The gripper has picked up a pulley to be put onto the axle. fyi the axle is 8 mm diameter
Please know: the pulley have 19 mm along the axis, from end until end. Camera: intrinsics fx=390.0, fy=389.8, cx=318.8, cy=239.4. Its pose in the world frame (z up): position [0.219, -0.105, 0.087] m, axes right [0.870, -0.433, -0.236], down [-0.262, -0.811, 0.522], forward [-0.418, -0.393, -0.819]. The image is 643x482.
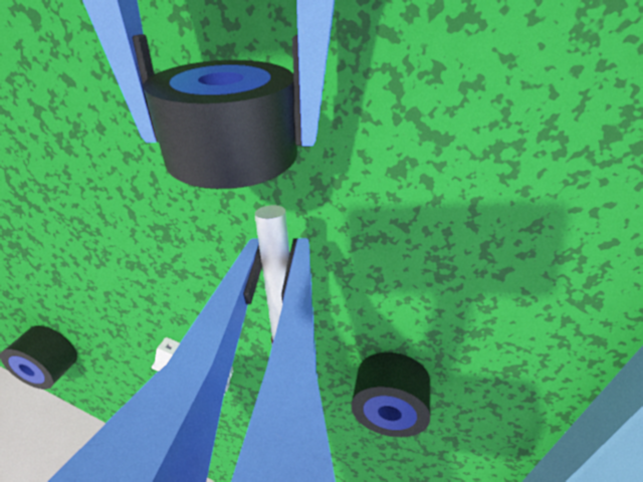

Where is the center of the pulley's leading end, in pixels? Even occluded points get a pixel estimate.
[233, 157]
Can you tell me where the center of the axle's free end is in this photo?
[270, 212]
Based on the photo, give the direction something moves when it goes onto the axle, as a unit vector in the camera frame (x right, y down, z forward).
[0.04, 0.86, 0.51]
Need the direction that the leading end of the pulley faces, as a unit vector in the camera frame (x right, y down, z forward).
[0.00, 0.78, 0.62]
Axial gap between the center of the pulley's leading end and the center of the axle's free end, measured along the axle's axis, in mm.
13.5 mm
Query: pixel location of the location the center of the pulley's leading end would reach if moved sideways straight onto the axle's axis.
[264, 162]
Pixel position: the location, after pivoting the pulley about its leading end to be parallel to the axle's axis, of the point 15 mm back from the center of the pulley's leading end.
[222, 95]
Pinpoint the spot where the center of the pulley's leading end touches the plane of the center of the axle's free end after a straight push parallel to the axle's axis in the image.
[240, 205]
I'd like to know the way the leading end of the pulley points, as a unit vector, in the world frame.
[-0.46, -0.88, -0.10]
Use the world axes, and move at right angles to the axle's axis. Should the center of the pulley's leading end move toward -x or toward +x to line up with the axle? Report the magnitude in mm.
+x, 8.5 mm
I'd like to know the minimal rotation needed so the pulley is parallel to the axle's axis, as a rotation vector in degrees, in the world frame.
[-6, 3, 4]
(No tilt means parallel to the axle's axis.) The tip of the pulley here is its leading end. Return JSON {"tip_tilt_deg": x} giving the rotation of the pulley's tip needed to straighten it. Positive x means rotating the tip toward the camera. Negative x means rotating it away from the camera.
{"tip_tilt_deg": 8}
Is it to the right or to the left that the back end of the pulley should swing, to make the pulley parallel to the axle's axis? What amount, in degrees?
left, 1 deg
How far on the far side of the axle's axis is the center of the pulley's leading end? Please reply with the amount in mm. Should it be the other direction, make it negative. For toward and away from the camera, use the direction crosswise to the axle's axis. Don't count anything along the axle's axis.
+6.0
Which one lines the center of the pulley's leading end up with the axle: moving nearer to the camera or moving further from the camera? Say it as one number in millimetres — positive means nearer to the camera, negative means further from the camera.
+6.0
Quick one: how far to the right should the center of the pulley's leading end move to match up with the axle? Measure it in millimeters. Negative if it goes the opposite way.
+7.4
